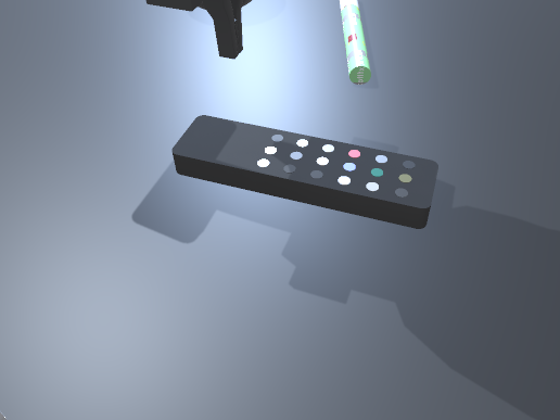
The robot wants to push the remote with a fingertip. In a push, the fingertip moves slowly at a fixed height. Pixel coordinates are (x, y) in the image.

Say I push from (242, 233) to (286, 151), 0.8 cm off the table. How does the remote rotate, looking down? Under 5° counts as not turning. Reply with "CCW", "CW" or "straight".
CW
